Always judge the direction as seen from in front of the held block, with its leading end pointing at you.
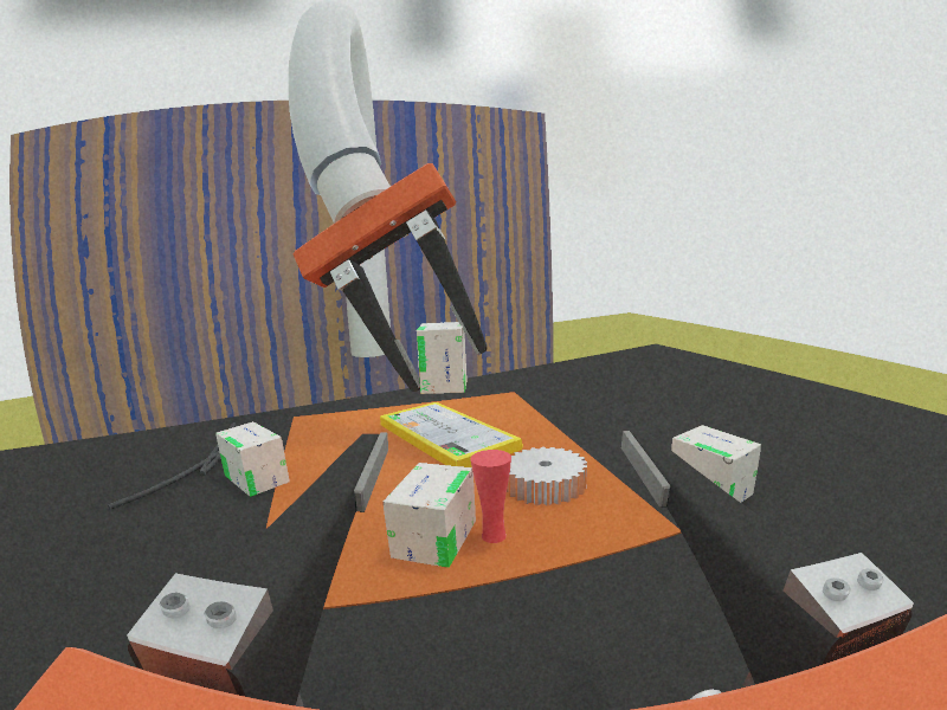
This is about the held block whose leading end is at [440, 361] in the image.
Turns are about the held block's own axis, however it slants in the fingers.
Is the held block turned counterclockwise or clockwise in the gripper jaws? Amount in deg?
Clockwise, 28°

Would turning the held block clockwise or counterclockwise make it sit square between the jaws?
Counterclockwise
